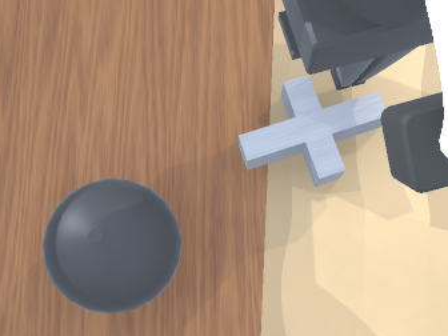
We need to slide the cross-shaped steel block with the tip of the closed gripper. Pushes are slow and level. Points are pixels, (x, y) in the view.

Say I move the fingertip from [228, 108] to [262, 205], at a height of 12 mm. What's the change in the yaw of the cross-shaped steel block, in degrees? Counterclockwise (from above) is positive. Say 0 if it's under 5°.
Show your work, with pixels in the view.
In the view, it goes mostly down.
The center of mass is at [311, 131].
The push's line passes left of the center of mass.
Pushing down, left of the center of mass, turns it counterclockwise.
Answer: 47
